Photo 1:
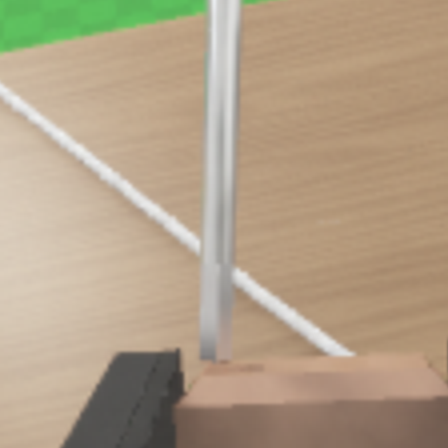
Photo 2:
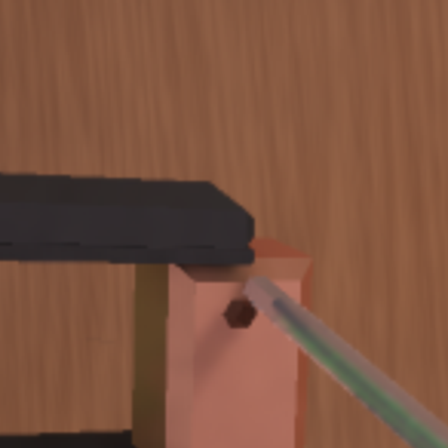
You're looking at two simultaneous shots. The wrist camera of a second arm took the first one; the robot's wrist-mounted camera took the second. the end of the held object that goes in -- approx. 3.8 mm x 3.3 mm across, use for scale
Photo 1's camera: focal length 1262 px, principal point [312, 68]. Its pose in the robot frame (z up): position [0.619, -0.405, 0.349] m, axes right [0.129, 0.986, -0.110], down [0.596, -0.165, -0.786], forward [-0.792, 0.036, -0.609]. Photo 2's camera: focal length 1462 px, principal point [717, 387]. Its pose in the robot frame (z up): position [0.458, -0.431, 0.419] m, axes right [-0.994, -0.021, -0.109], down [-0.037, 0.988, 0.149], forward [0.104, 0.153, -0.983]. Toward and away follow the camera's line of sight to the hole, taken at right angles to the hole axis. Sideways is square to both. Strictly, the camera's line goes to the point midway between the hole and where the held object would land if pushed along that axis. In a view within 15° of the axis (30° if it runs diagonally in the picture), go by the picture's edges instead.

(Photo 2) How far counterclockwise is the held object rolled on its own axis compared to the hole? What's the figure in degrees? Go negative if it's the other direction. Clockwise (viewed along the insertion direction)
10
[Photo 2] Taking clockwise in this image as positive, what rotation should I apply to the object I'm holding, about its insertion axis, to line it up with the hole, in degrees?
+10°
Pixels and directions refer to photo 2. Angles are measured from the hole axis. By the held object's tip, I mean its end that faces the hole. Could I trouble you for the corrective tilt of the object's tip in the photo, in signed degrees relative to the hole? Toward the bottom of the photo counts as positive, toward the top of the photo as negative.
+4°
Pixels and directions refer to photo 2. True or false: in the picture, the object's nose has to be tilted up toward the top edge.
False
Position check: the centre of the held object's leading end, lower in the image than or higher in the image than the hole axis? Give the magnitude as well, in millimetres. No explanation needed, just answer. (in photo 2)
higher, 4 mm
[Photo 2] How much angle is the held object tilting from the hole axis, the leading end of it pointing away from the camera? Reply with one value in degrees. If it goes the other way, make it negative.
0
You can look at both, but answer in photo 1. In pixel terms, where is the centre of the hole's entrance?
[245, 368]
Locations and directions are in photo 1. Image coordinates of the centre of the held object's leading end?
[214, 360]
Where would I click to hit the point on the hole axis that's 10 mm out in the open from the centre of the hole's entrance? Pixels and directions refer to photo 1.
[241, 268]
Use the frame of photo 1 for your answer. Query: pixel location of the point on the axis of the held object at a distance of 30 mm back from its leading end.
[222, 70]
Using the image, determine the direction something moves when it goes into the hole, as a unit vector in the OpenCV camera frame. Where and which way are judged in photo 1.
[0.04, 0.99, -0.11]
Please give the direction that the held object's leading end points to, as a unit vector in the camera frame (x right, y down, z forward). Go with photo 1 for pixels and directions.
[-0.02, 1.00, -0.06]
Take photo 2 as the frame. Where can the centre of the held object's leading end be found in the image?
[257, 288]
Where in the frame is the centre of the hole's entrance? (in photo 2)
[240, 313]
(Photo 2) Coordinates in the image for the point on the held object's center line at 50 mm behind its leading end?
[421, 430]
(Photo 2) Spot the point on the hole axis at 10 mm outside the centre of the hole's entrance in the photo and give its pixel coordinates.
[270, 332]
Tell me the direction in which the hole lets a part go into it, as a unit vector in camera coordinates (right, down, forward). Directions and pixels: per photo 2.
[-0.60, -0.26, 0.76]
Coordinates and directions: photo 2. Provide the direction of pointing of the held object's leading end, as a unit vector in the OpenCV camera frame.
[-0.55, -0.32, 0.77]
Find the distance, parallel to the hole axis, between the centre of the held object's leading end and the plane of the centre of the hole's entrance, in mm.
1 mm
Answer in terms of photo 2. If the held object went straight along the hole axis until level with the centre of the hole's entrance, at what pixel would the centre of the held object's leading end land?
[255, 287]
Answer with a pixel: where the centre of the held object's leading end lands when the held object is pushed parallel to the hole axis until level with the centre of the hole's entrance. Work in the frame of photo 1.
[214, 367]
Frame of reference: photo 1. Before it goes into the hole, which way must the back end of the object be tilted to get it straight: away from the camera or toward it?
The back end must be tilted 3° away from the camera.
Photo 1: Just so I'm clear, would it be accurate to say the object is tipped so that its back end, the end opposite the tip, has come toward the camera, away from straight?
Yes
